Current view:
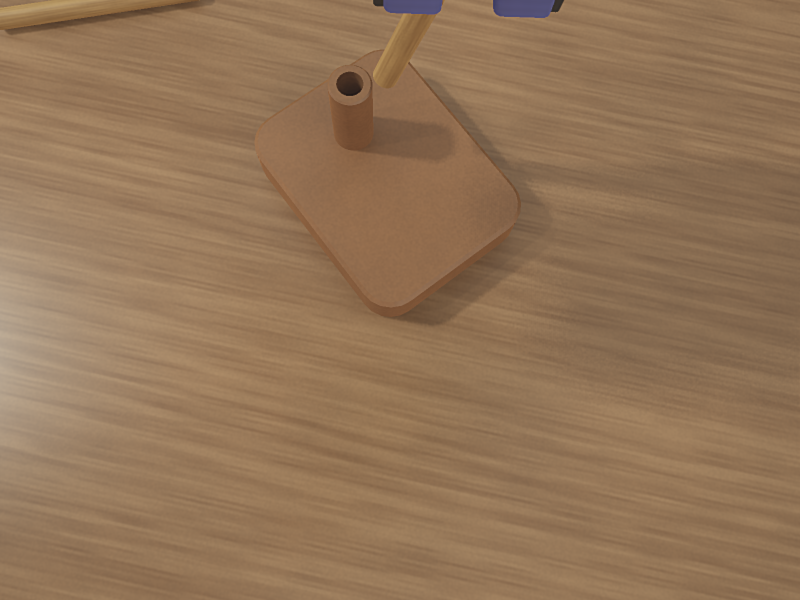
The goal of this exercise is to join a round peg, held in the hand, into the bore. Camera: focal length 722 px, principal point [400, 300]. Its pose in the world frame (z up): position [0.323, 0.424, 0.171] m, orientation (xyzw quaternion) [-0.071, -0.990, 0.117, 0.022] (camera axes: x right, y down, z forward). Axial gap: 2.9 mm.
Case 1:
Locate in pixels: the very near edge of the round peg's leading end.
[385, 88]
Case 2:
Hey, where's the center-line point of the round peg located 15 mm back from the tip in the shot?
[408, 33]
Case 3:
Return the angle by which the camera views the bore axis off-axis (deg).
30°
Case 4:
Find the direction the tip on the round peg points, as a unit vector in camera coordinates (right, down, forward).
[-0.31, 0.25, 0.92]
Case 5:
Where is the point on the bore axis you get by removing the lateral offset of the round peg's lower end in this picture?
[349, 76]
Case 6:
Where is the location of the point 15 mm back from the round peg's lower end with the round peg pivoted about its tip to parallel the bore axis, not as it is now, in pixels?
[385, 33]
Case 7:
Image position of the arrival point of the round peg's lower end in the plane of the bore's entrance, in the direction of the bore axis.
[385, 84]
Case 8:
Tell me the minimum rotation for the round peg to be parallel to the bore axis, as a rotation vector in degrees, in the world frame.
[1, 17, 0]
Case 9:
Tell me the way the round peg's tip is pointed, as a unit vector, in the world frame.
[0.29, -0.01, -0.96]
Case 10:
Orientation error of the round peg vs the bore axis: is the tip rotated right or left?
Left
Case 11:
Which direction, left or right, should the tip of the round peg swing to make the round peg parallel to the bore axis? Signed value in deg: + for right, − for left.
17
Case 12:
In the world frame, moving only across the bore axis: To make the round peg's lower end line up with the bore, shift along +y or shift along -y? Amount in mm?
-y, 1.1 mm
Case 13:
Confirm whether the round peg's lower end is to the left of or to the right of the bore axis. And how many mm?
Right, 7.4 mm
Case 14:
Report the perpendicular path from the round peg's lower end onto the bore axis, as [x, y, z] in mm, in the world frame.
[7.3, -1.1, 0.0]
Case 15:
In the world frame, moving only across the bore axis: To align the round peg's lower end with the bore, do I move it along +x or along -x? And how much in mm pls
+x, 7.3 mm
